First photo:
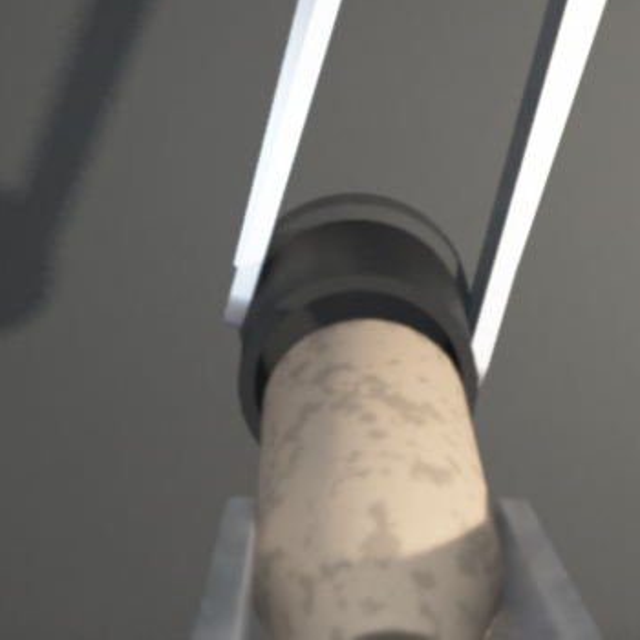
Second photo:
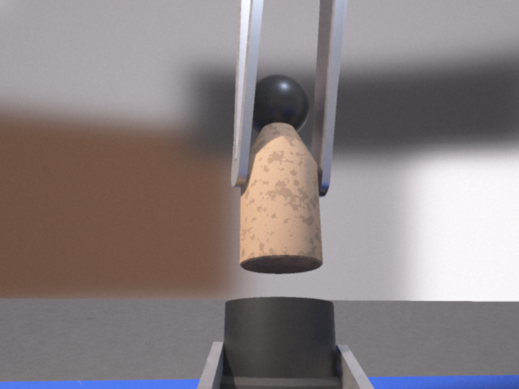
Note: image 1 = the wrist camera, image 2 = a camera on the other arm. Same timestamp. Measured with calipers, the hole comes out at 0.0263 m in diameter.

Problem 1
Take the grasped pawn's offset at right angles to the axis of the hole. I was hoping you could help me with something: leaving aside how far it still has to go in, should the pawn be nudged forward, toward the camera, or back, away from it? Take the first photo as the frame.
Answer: back
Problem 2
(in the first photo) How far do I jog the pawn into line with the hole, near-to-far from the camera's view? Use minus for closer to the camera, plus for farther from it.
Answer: +2.6 mm
